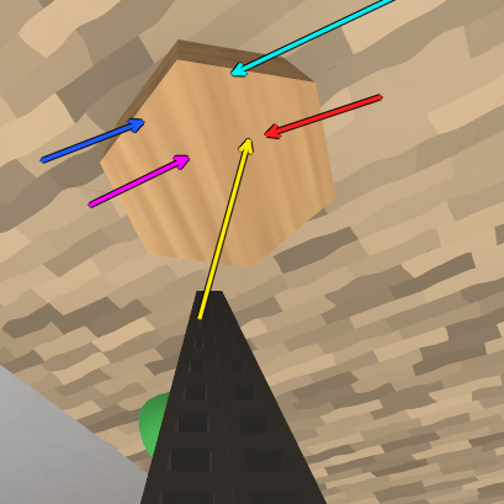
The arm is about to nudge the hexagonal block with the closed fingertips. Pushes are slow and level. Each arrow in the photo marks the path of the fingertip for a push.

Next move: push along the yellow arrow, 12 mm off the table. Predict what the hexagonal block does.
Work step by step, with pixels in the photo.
The push goes from [199, 317] to [248, 141].
In the photo, it goes mostly up.
The center of mass is at [215, 156]. Projected to the push's height, it's at [214, 151].
The push's line passes right of the center of mass.
Pushing up, right of the center of mass, turns it counterclockwise.
Answer: It slides, and turns counterclockwise by about 25° (seen from above).
